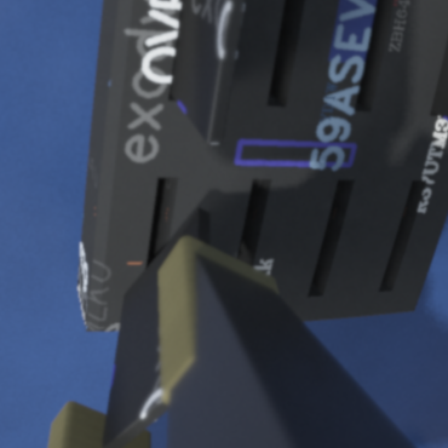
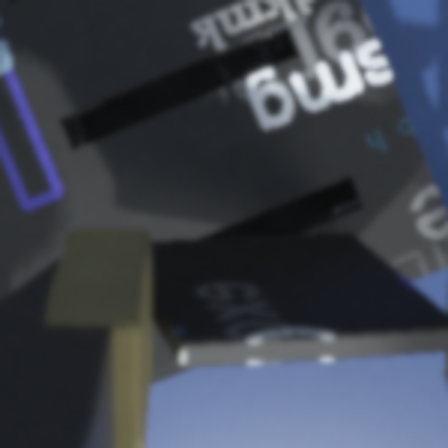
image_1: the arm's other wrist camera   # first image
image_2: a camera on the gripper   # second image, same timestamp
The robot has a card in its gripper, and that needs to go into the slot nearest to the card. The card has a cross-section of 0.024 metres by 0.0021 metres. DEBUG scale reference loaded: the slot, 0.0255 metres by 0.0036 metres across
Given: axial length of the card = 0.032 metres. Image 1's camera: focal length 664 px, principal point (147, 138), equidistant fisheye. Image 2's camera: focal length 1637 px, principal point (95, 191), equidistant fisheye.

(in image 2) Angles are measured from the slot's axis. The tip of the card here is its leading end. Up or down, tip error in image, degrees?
Up 8°
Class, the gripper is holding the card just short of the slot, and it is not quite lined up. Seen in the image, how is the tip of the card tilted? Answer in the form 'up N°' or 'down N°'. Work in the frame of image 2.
up 8°
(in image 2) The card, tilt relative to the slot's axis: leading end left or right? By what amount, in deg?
Left, 17°
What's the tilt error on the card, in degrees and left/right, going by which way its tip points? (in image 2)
17° left
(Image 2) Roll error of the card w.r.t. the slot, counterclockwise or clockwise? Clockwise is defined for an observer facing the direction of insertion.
Clockwise
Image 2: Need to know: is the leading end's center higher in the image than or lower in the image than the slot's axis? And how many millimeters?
0 mm
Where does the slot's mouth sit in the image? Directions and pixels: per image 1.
(158, 244)
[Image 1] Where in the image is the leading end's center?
(164, 255)
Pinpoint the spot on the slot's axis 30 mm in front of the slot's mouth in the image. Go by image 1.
(206, 357)
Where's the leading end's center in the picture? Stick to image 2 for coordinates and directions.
(235, 246)
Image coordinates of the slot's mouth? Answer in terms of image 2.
(242, 238)
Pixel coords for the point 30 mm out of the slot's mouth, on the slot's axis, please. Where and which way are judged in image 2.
(222, 278)
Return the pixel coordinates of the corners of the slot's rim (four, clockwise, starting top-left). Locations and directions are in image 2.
(121, 268), (351, 175), (364, 207), (134, 300)
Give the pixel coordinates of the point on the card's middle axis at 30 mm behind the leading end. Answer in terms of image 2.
(321, 341)
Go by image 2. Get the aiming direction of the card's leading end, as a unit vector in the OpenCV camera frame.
[-0.16, -0.23, 0.96]
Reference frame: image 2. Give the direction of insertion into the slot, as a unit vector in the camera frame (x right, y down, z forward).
[0.14, -0.08, 0.99]
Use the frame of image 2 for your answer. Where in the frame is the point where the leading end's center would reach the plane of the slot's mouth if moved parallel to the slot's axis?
(237, 241)
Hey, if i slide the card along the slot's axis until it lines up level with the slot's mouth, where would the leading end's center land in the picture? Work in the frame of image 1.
(158, 241)
